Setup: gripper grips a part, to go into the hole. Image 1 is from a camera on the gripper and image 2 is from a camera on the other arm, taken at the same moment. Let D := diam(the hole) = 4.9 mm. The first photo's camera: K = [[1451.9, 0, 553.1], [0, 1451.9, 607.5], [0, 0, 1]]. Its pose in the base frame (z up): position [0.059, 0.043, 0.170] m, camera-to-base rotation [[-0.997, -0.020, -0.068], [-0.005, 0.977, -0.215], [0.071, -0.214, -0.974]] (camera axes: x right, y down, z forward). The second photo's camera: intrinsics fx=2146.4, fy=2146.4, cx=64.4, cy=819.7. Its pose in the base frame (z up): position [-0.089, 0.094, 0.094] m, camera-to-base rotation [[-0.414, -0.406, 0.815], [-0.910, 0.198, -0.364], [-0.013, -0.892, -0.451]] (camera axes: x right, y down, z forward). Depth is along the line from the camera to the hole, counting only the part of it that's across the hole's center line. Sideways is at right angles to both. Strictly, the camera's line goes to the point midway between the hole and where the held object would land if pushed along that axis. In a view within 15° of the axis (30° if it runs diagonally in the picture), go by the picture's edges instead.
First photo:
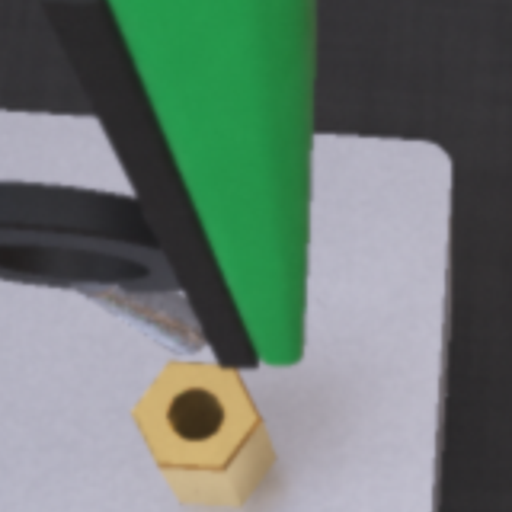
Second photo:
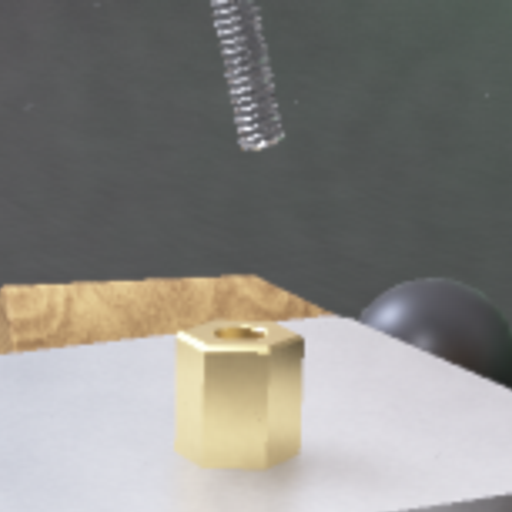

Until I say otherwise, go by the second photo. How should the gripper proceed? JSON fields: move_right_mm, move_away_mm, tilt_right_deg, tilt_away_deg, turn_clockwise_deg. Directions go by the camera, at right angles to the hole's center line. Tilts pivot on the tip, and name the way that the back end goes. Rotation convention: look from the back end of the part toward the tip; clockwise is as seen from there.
{"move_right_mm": -1.6, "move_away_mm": 1.4, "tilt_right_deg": 13, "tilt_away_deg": 5, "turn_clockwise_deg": 0}

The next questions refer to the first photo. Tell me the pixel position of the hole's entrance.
(196, 414)

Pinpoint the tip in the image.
(186, 331)

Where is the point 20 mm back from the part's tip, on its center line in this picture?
(115, 279)

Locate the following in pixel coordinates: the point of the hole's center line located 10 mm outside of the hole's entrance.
(175, 372)

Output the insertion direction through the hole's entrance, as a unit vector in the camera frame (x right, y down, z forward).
[-0.07, 0.21, 0.97]

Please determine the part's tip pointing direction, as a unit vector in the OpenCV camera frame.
[-0.03, -0.03, 1.00]

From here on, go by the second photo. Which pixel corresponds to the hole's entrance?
(240, 333)

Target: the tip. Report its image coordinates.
(262, 142)

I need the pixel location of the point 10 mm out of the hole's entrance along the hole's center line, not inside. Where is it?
(242, 221)

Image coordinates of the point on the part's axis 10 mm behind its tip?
(238, 25)

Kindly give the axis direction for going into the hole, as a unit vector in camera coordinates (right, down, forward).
[0.01, 0.89, 0.45]

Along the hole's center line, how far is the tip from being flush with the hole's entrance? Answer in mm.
17 mm

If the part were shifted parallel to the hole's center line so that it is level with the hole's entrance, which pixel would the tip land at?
(257, 337)

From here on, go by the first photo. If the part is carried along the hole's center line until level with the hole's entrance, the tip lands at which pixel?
(219, 407)
